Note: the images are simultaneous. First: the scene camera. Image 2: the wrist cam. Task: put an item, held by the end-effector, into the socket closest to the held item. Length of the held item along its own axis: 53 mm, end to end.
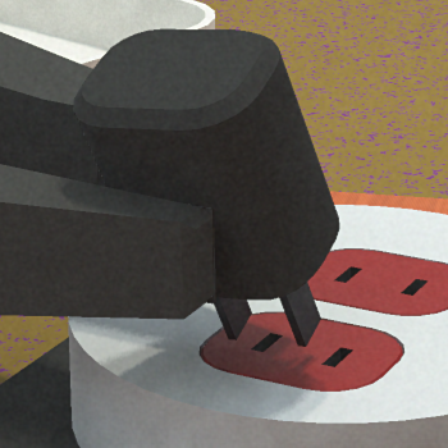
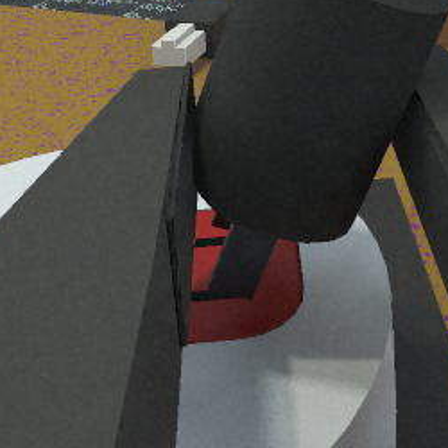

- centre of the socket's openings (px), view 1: (302, 349)
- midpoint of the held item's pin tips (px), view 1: (275, 330)
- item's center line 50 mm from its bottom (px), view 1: (178, 85)
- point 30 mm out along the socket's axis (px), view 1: (302, 174)
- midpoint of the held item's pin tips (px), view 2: (229, 259)
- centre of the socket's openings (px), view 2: (216, 266)
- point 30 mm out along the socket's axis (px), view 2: (199, 80)
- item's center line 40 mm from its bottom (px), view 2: (325, 24)
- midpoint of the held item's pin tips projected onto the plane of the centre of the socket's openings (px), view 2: (231, 280)
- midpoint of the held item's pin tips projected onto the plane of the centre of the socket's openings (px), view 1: (275, 350)
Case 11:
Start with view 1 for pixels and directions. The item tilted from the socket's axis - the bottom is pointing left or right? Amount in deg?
right, 16°
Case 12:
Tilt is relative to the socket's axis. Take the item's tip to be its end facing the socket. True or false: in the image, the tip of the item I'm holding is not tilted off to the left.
True
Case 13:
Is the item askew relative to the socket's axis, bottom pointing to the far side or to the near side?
far side
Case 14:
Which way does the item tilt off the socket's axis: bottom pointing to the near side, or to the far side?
far side
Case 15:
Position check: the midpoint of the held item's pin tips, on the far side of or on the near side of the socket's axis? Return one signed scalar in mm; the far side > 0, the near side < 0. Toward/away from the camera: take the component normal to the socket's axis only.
0
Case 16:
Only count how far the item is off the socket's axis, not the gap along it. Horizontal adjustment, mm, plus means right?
4 mm
